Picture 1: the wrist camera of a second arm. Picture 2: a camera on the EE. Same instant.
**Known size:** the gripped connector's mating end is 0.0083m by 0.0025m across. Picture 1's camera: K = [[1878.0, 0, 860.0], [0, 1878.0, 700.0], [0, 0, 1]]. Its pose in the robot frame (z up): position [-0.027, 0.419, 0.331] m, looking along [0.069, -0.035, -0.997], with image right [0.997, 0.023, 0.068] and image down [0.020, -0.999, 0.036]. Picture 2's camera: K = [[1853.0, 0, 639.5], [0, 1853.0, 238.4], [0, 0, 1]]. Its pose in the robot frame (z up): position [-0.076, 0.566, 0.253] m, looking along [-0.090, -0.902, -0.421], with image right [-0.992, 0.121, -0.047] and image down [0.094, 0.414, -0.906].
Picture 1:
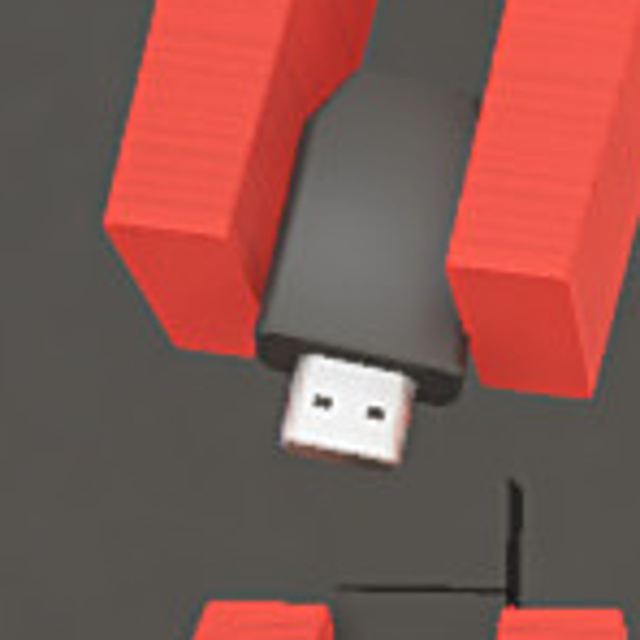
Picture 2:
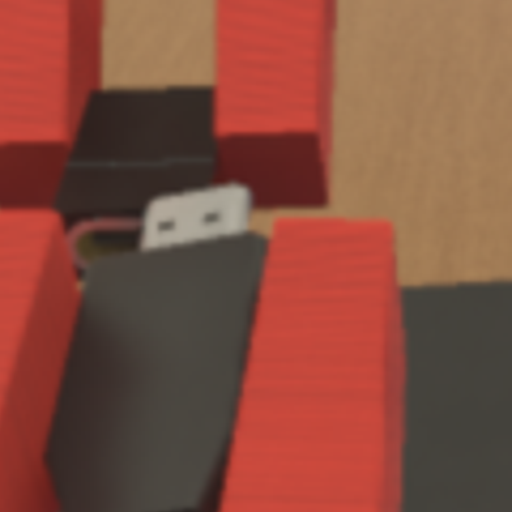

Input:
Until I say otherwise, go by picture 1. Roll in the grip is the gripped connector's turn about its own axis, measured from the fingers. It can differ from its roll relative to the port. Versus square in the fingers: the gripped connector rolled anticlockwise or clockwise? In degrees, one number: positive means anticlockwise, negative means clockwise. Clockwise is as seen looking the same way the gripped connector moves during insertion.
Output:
14

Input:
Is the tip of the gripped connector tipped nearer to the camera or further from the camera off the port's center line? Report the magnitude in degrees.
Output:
nearer, 17°

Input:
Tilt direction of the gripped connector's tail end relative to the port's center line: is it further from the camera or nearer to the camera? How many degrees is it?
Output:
further, 17°

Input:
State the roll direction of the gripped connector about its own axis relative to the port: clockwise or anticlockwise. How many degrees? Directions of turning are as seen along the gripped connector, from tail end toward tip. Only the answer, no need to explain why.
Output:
anticlockwise, 15°

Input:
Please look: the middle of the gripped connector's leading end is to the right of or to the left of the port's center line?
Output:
left

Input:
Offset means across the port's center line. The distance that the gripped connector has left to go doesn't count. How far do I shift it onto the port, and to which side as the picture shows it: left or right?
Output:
6 mm to the right

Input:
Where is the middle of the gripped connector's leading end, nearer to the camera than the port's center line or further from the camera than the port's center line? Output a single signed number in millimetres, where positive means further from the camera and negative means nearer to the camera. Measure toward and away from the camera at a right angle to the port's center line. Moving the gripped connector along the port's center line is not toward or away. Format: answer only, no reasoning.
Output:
-3

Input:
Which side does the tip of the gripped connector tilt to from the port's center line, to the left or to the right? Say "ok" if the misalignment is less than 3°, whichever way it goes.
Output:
left

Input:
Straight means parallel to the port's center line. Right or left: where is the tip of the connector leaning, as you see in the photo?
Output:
left
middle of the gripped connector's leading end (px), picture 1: [339, 457]
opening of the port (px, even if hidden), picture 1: [432, 480]
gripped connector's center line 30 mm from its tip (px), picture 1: [413, 105]
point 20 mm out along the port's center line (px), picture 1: [439, 206]
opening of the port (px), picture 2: [133, 244]
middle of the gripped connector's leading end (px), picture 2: [200, 201]
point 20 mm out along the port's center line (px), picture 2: [101, 383]
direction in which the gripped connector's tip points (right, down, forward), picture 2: [-0.04, -0.73, 0.68]
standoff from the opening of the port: 1 mm
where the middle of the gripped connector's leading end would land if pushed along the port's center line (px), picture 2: [201, 196]
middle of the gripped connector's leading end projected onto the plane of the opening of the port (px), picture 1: [339, 469]
